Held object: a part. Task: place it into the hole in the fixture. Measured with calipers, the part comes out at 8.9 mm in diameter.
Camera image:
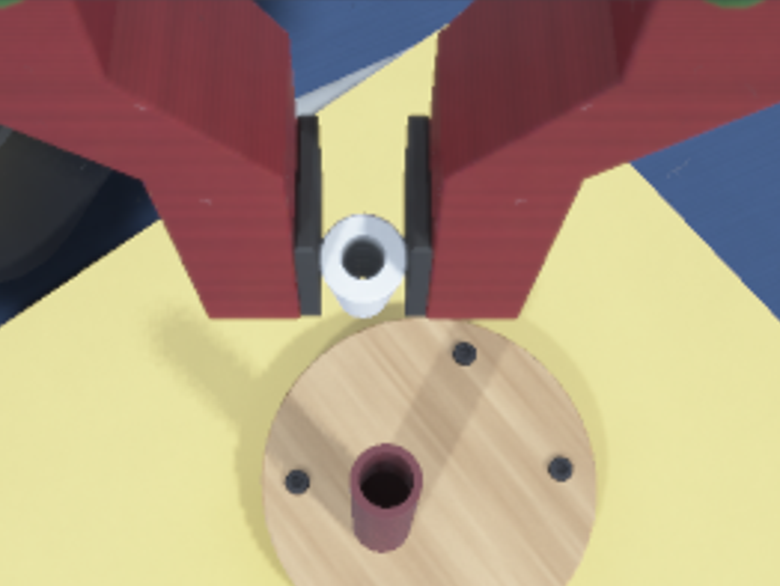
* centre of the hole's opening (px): (386,480)
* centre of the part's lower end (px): (362,291)
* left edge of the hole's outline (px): (358,480)
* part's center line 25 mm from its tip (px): (362,285)
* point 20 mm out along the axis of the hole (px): (388,457)
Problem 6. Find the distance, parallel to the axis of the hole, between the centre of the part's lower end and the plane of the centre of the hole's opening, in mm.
Hard to tell from nearly end-on: about 0 to 9 mm. A side view would settle it.
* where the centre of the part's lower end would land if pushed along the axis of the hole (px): (362,299)
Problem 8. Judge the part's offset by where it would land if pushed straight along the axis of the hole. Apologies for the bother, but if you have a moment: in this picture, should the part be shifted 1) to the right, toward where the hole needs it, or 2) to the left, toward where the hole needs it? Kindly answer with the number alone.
1
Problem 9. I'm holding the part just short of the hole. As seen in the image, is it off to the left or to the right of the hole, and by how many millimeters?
To the left, 3.9 mm
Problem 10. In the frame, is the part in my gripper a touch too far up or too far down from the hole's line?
up
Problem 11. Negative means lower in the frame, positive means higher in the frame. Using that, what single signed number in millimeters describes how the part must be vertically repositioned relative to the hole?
-31.4 mm
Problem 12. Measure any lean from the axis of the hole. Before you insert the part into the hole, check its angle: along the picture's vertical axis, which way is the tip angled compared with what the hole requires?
Up
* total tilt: 16°
